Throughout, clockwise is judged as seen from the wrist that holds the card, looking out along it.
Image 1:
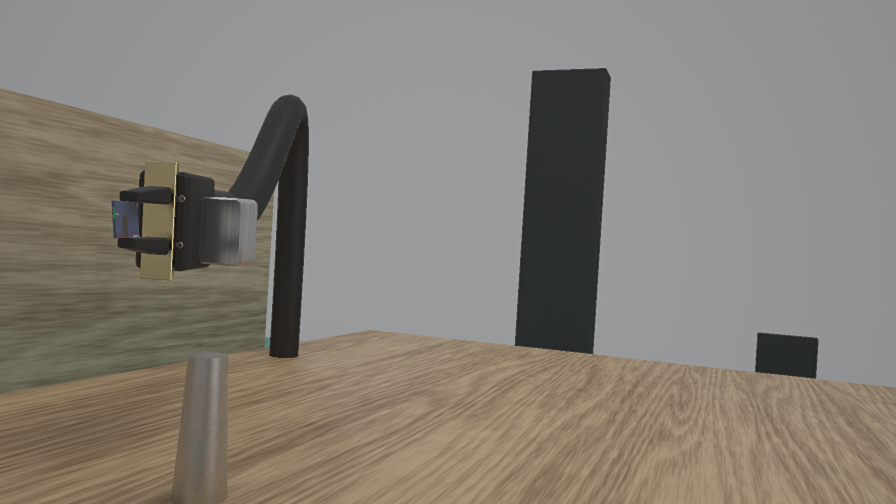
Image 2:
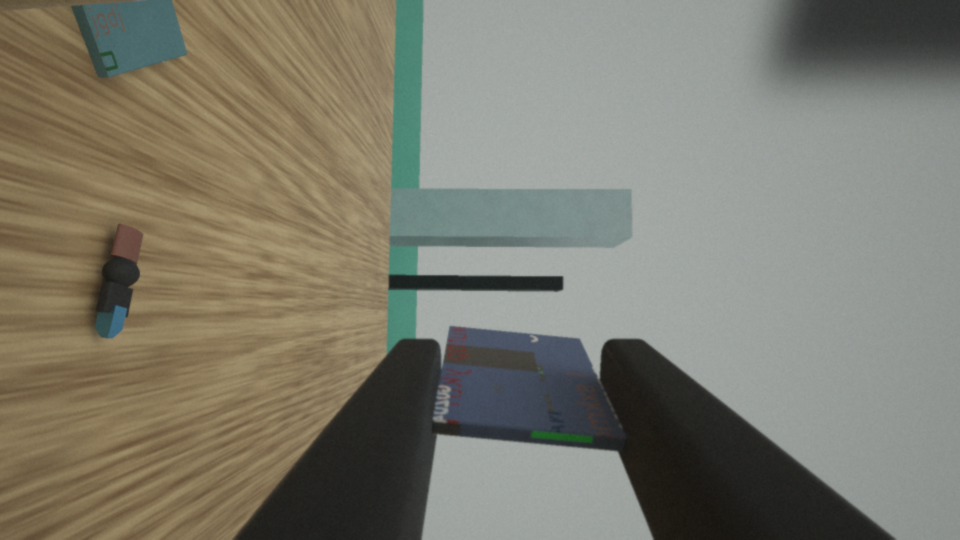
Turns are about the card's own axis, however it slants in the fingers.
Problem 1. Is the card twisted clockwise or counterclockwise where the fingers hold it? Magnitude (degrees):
6 deg clockwise

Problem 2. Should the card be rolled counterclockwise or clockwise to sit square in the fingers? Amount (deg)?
6 deg counterclockwise
